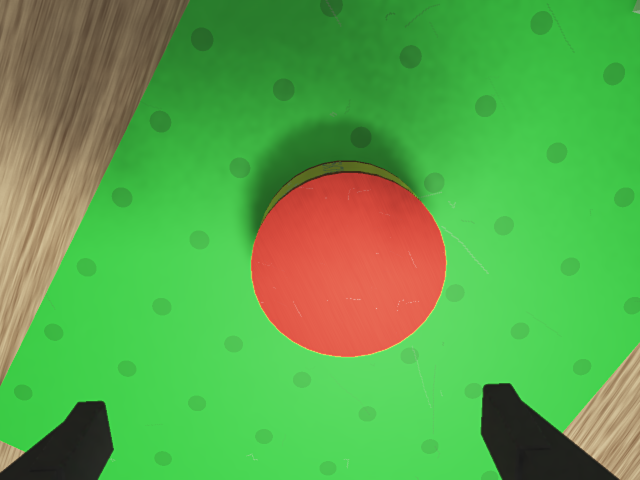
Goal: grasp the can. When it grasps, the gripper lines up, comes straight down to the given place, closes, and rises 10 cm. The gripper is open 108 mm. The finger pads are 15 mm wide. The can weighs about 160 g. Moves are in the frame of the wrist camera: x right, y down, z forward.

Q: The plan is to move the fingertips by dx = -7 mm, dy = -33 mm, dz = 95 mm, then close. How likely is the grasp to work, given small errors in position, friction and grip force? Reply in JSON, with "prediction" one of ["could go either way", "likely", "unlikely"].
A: {"prediction": "unlikely"}

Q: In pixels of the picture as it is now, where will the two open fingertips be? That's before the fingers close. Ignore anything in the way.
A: (174, 284) and (404, 274)

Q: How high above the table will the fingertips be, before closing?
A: 19 mm
